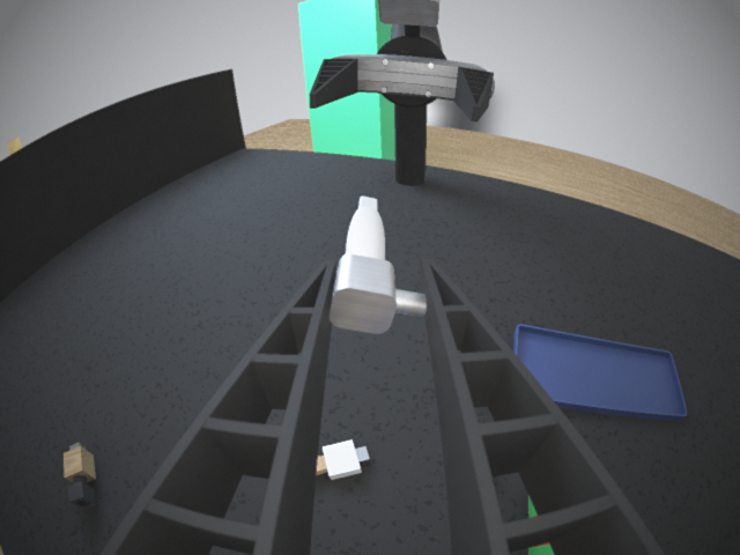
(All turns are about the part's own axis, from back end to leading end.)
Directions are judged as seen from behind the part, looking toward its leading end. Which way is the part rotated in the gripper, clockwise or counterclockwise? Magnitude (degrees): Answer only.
Clockwise, 14°

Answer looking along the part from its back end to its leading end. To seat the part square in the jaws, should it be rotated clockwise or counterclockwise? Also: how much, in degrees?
Counterclockwise, 14°
